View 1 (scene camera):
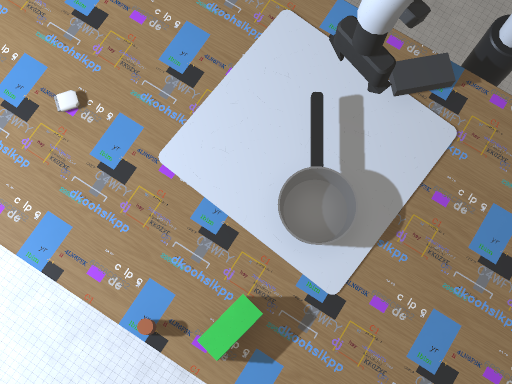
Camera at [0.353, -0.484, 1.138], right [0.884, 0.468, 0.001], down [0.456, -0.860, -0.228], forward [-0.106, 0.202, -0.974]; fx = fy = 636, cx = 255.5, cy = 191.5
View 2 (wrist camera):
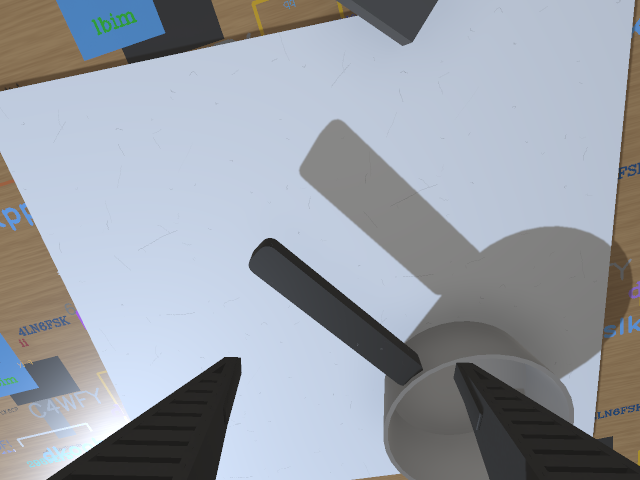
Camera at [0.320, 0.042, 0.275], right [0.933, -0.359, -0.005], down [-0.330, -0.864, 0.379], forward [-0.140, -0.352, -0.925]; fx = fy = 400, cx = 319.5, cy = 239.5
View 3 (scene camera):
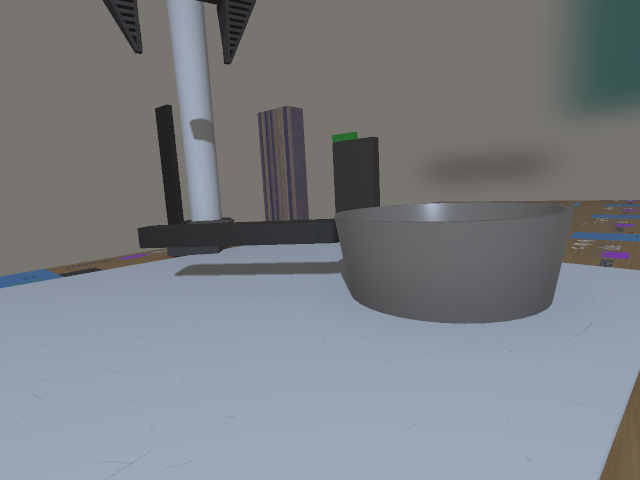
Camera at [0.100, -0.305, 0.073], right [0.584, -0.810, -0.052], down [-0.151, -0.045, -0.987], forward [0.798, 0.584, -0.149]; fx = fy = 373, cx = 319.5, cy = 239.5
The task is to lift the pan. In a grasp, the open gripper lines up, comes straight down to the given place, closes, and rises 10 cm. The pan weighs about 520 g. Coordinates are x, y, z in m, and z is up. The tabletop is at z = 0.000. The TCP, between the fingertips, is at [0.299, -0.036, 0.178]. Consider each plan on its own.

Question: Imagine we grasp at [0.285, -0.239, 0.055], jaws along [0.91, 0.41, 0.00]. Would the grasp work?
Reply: No

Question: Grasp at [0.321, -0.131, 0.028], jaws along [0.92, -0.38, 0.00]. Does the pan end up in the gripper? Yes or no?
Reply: No

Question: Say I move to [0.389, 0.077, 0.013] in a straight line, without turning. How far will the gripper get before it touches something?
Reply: About 0.199 m
